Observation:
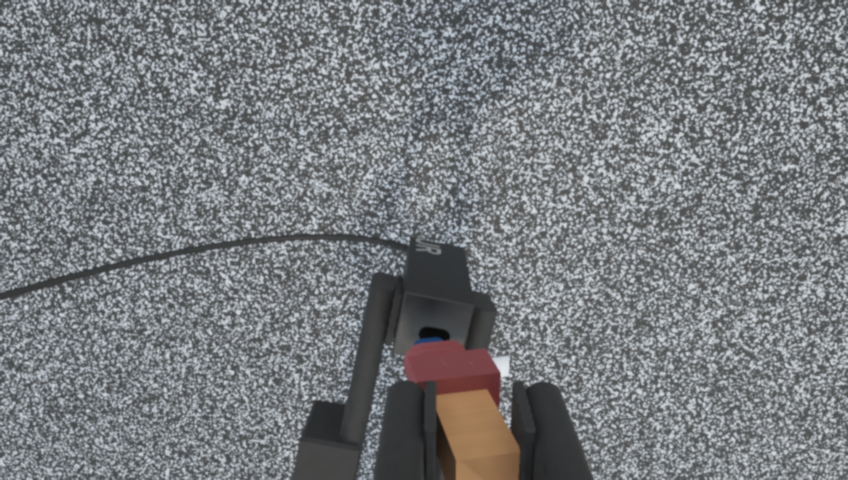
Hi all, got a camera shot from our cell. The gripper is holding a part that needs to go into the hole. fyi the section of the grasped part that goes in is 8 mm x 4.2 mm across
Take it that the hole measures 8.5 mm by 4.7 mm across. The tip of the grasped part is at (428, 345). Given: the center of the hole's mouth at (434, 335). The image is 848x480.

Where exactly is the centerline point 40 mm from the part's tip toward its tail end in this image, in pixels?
(473, 447)
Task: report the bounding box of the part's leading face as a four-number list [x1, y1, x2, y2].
[412, 337, 443, 353]
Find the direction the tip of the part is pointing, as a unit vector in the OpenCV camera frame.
[-0.20, -0.31, 0.93]
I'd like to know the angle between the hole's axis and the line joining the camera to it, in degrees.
27°
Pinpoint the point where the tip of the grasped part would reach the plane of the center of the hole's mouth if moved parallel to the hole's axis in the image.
(428, 327)
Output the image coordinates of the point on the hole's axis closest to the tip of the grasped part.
(434, 354)
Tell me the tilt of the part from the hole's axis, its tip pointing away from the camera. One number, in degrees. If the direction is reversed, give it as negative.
-1
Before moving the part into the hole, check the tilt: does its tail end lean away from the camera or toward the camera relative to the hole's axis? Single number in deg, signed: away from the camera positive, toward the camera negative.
1
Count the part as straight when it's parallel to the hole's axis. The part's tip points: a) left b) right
a
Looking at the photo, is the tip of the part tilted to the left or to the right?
To the left.
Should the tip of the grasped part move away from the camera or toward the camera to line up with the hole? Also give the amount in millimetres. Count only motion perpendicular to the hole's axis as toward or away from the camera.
away, 2.4 mm
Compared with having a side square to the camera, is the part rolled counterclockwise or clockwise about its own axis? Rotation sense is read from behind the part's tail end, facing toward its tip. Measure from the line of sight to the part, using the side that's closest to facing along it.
clockwise
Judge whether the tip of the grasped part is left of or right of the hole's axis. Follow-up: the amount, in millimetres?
left, 1.6 mm
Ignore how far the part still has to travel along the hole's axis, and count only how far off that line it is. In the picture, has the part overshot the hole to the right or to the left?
It has overshot to the left.
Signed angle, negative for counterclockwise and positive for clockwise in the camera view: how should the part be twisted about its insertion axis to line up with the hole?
12°
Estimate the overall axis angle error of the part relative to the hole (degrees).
12°
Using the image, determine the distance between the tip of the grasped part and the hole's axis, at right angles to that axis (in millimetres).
2.9 mm
